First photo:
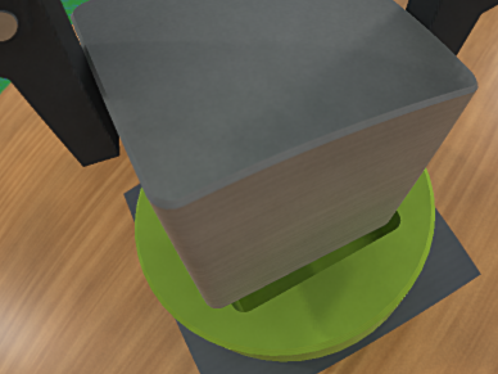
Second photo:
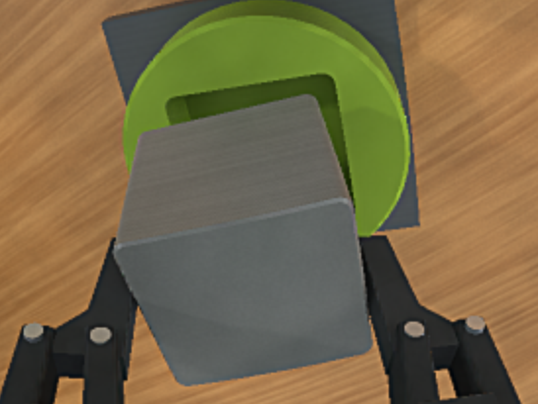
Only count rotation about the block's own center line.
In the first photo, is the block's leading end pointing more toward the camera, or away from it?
Away

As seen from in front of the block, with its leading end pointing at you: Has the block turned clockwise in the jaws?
Yes
